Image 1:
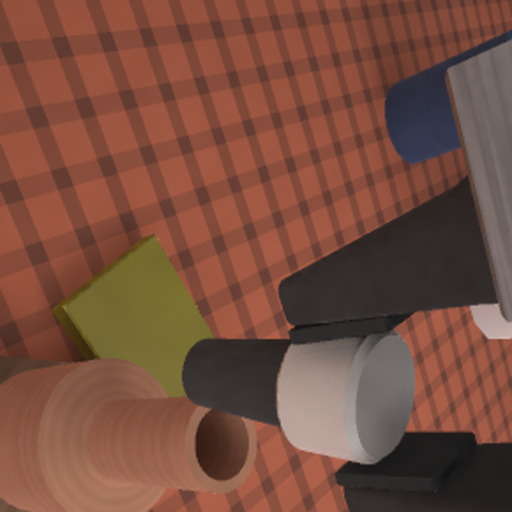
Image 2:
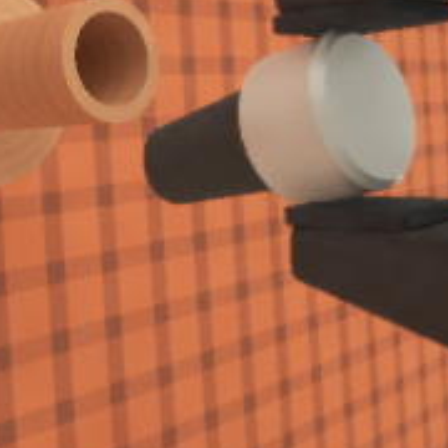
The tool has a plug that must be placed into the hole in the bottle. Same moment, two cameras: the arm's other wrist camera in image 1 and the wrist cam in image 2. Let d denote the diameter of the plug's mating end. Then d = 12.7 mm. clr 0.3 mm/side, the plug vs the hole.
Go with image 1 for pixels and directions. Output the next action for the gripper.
Tilt the plug's tail end 10 degrees up in the image and 6 degrees towards the camera, pivoting on its tip. Move the plug 12.1 mm down in the image and 9.6 mm away from the camera. Then push it straight in.
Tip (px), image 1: (205, 372)
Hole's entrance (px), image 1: (222, 443)
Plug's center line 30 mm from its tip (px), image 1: (379, 396)
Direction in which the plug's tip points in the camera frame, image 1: [-0.71, -0.13, 0.69]
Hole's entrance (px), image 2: (113, 59)
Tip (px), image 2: (174, 164)
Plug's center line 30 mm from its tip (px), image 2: (363, 108)
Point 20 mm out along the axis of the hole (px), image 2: (221, 40)
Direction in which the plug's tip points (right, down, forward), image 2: [-0.62, 0.24, 0.75]
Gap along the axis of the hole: 6.8 mm
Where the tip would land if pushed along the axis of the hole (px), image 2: (140, 165)
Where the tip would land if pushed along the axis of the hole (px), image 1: (178, 375)
